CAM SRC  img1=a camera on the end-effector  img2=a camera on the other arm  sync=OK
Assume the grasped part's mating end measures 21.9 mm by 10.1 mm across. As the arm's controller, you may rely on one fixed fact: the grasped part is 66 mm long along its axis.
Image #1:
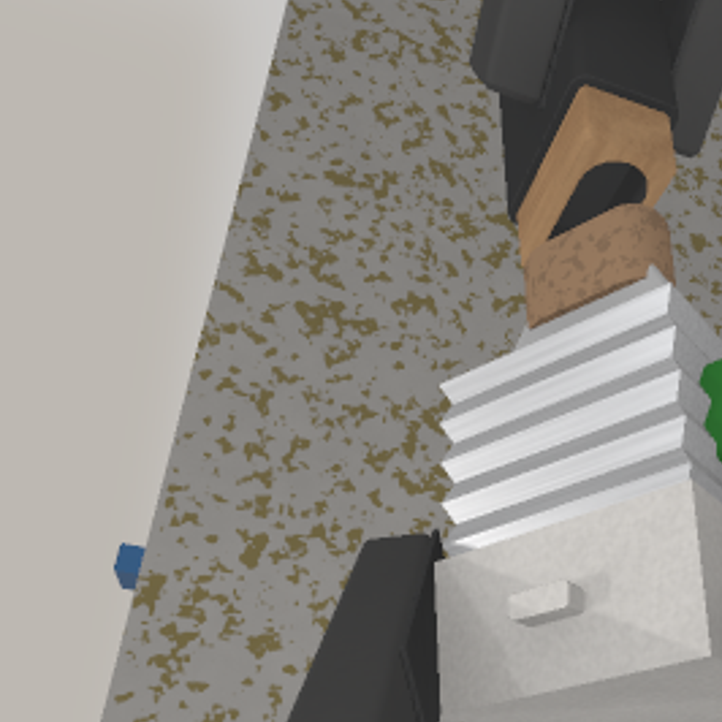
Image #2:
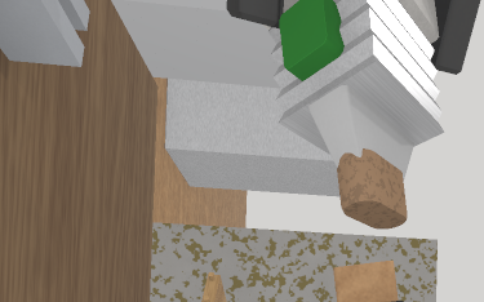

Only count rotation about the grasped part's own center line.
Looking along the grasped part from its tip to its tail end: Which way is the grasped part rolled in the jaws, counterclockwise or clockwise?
clockwise
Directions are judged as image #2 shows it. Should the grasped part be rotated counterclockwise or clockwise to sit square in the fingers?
counterclockwise
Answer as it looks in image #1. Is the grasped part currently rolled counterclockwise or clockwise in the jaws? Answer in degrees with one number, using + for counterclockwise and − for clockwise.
28.3
